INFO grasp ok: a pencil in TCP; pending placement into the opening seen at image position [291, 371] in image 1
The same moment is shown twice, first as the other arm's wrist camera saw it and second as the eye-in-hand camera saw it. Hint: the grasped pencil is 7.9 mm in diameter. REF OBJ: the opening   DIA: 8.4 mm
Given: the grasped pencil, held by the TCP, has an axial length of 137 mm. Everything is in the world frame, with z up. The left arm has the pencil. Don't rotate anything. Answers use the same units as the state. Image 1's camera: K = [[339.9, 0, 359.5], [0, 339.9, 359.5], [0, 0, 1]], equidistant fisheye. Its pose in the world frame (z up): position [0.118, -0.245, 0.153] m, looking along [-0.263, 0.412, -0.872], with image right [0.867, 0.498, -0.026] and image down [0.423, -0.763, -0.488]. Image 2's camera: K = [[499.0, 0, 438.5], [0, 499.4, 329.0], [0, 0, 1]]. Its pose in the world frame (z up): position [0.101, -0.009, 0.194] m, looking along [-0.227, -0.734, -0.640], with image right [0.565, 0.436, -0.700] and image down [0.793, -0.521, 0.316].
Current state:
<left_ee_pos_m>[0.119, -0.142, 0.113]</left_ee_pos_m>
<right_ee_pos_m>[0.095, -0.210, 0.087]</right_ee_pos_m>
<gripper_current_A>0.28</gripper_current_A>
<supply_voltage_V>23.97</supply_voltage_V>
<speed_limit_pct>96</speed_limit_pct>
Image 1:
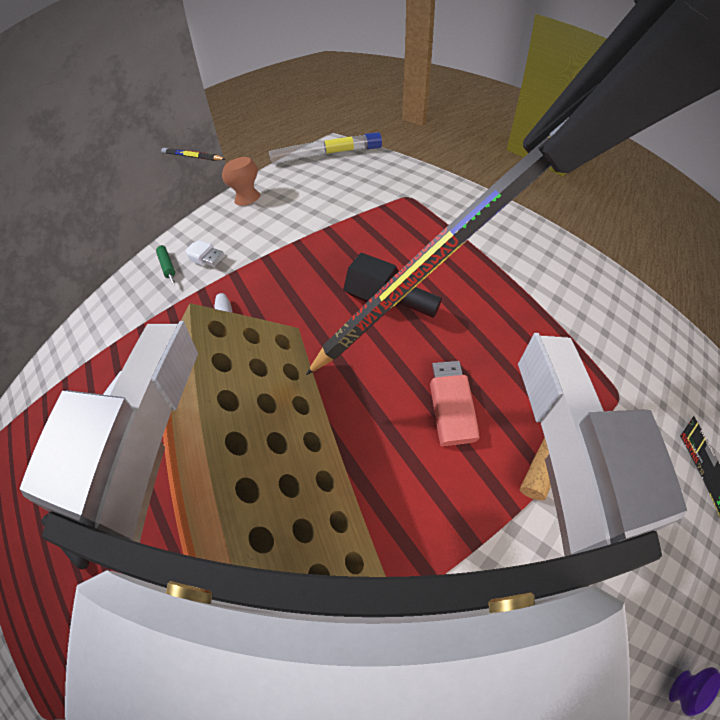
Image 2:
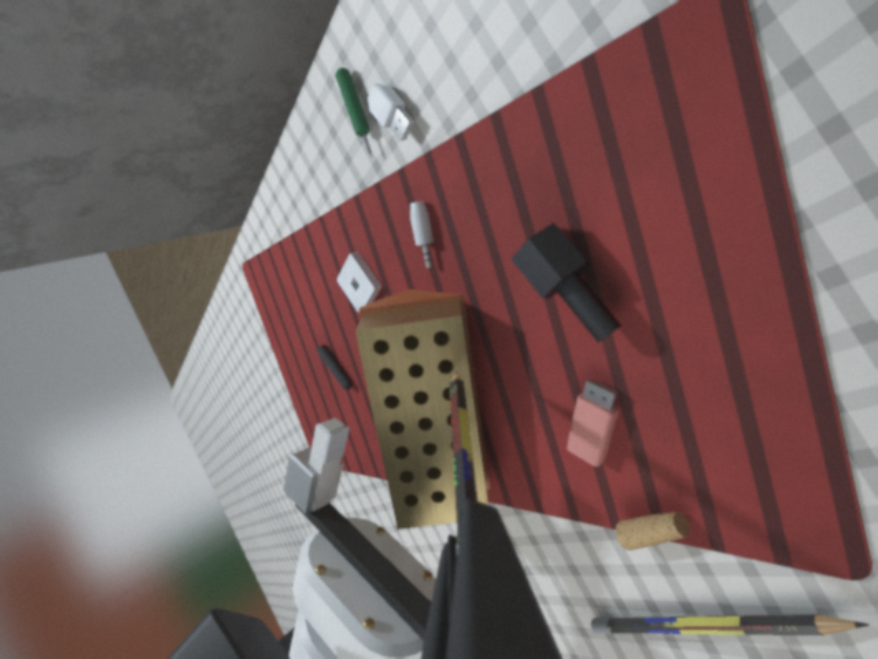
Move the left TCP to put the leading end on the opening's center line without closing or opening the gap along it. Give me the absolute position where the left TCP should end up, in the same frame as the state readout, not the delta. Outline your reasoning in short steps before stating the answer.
Now at [0.119, -0.142, 0.113]
Move by [-0.004, -0.001, 0.003]
x: 0.119 - 0.004 = 0.115
y: -0.142 - 0.001 = -0.143
z: 0.113 + 0.003 = 0.116
Final answer: [0.115, -0.143, 0.116]
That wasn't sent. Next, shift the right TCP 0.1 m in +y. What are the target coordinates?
[0.095, -0.110, 0.087]
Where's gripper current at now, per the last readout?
0.28 A
